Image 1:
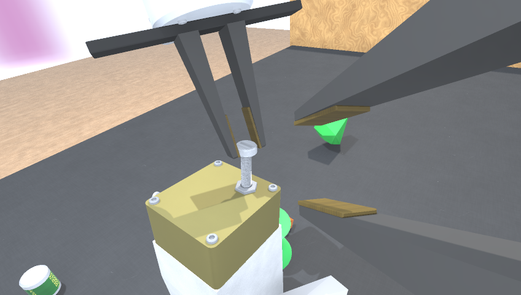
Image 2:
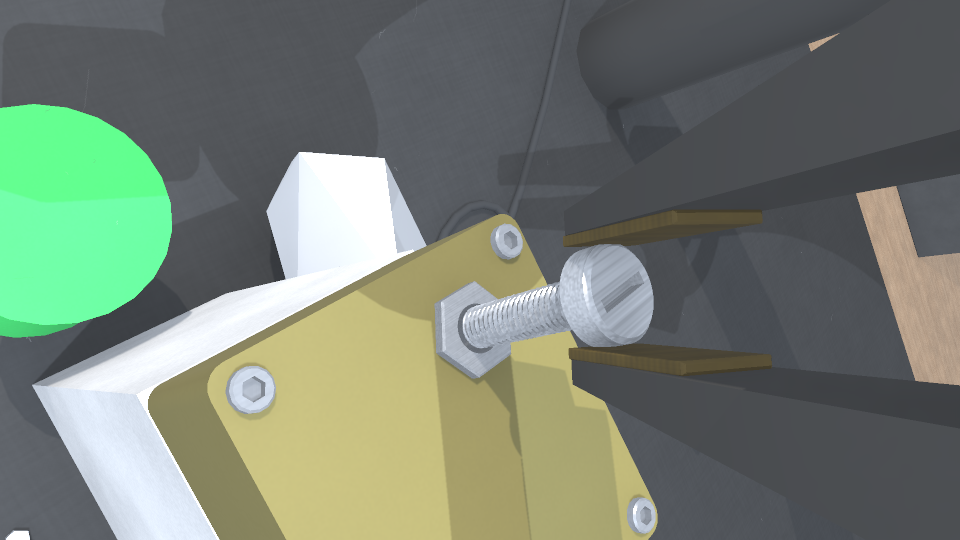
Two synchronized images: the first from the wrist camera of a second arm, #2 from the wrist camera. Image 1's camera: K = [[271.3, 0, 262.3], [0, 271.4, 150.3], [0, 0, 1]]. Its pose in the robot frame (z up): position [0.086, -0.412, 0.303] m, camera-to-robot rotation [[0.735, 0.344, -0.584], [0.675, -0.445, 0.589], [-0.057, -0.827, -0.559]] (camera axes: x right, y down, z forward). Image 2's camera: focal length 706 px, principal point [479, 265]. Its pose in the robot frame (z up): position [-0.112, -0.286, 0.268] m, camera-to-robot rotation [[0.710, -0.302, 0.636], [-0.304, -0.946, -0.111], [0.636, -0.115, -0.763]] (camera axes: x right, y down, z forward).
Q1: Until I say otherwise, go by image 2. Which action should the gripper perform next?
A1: It's lined up and straight, so push it straight in.
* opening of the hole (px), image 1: [246, 184]
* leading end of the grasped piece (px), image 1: [246, 184]
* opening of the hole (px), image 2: [478, 328]
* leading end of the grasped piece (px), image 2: [478, 327]
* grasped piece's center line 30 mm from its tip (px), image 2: [601, 296]
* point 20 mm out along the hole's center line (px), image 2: [552, 310]
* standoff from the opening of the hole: 0 mm
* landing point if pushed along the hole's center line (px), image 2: [477, 327]
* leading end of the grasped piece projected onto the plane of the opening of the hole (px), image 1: [246, 184]
